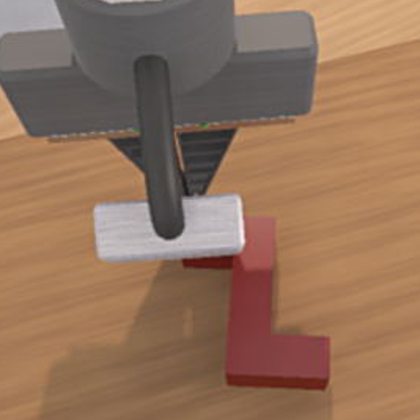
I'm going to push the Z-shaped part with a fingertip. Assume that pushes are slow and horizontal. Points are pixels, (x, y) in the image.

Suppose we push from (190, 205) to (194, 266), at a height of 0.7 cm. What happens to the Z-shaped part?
It slides, and turns counterclockwise by about 10° (seen from above).
